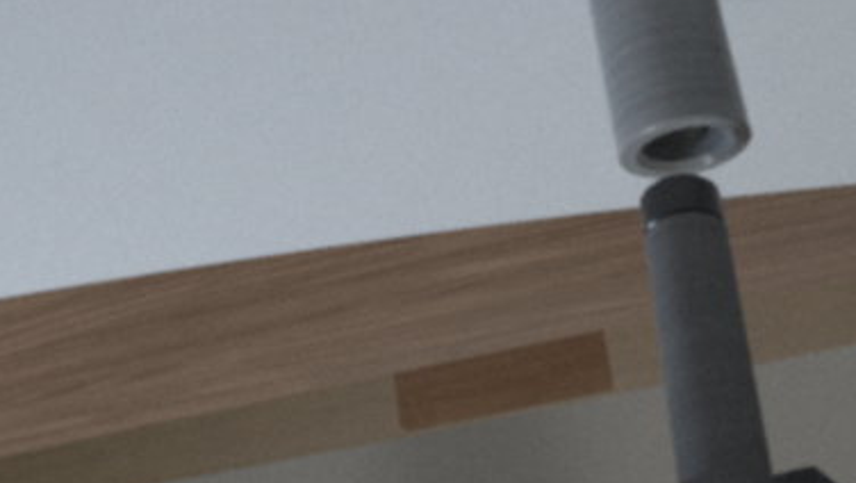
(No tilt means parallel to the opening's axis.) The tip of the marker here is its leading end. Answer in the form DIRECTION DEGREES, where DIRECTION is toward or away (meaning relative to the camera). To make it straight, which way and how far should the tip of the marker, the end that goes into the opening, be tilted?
toward 15
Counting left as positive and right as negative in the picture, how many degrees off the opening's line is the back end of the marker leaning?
2°
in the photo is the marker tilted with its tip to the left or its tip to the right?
right
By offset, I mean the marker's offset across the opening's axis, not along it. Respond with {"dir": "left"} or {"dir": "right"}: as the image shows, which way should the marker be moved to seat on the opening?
{"dir": "right"}
